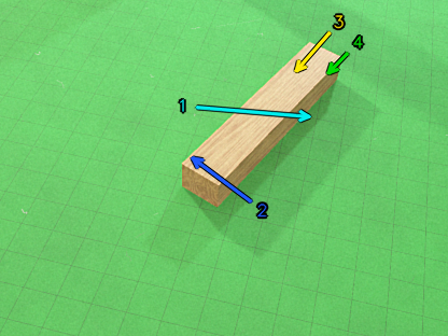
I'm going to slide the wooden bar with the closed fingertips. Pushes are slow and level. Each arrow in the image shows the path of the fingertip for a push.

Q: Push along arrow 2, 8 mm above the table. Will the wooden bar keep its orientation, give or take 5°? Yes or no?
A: No
